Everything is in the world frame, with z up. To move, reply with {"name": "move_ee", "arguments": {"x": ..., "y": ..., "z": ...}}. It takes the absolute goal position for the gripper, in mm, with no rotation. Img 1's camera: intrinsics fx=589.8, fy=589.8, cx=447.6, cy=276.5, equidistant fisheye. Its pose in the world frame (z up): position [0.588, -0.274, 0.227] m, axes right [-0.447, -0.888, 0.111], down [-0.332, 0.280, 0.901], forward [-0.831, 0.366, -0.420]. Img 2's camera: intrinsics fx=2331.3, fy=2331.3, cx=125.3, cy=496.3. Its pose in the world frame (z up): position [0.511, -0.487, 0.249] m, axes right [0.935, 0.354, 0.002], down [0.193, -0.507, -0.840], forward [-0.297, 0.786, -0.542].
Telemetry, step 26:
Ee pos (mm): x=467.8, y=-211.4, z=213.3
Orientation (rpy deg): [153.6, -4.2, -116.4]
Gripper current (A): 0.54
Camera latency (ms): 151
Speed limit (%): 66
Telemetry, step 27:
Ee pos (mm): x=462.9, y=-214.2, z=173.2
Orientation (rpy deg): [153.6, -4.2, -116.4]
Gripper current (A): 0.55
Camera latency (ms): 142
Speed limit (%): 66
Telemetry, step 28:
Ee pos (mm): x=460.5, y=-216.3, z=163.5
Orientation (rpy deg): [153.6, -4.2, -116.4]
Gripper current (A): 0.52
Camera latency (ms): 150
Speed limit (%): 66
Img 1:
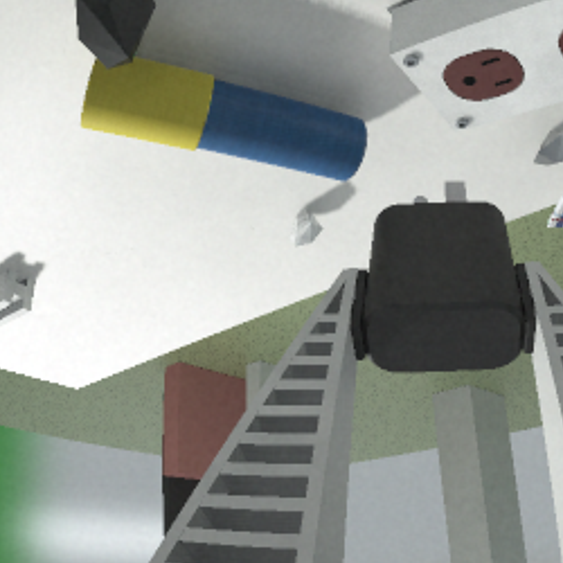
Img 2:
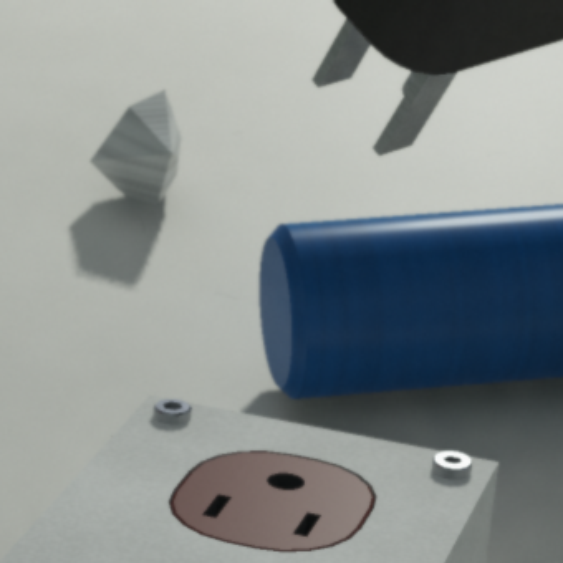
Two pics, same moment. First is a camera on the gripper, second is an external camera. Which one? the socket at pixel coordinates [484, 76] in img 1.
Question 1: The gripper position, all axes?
x=460.5, y=-216.3, z=163.5
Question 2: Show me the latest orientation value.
[153.6, -4.2, -116.4]
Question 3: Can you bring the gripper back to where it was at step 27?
{"name": "move_ee", "arguments": {"x": 462.9, "y": -214.2, "z": 173.2}}
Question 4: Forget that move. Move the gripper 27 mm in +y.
{"name": "move_ee", "arguments": {"x": 460.5, "y": -189.3, "z": 163.5}}
